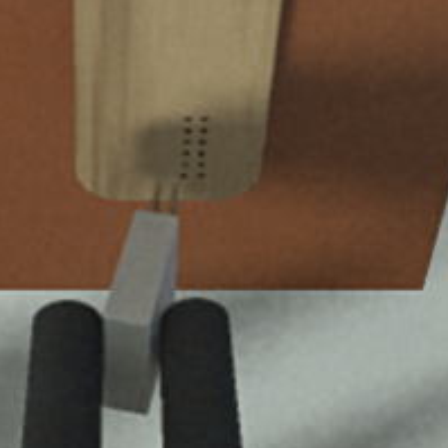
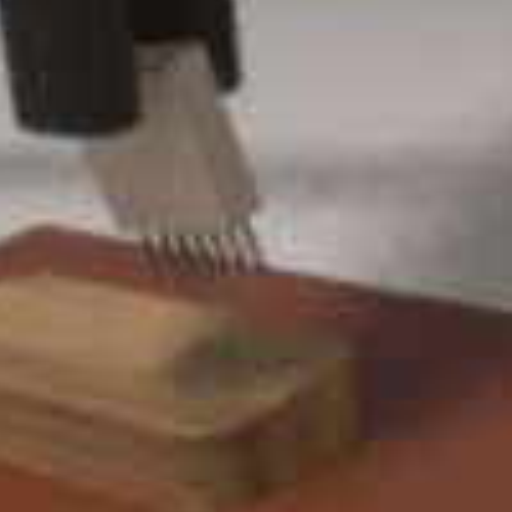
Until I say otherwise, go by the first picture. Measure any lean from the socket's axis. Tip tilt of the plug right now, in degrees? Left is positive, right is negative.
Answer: -13°
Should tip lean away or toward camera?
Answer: toward
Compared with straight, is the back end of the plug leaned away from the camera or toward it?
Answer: Toward the camera
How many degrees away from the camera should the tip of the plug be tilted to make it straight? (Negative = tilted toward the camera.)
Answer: -9°
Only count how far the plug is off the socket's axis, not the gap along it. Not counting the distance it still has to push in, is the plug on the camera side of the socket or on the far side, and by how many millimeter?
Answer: On the far side, 2.2 mm.
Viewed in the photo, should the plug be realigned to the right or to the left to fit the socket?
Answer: Right
